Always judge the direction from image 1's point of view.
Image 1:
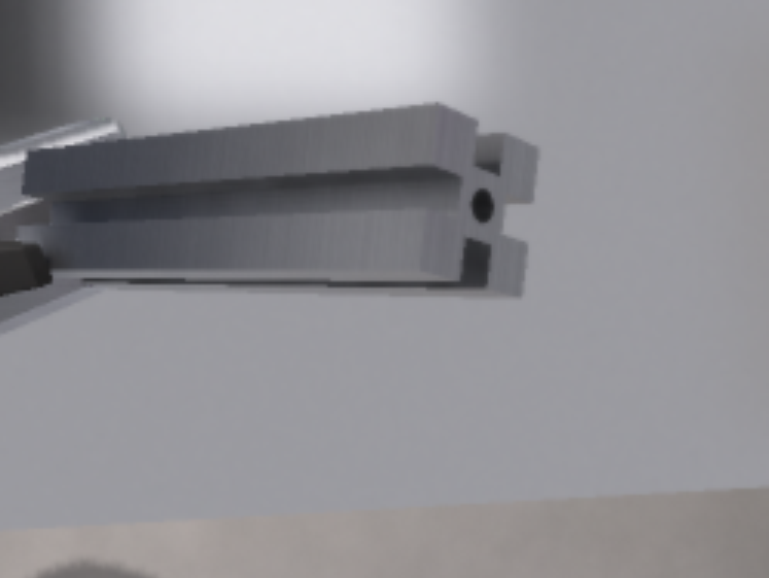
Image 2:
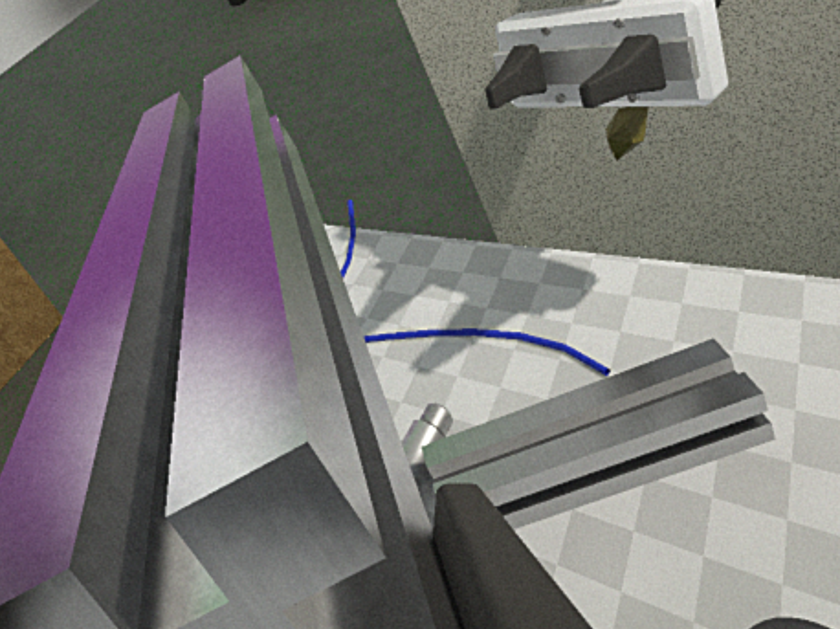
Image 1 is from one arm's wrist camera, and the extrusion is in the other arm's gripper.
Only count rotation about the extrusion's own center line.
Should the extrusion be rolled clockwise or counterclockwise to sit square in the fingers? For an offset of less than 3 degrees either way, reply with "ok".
counterclockwise
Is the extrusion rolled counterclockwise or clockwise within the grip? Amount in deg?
31 degrees clockwise
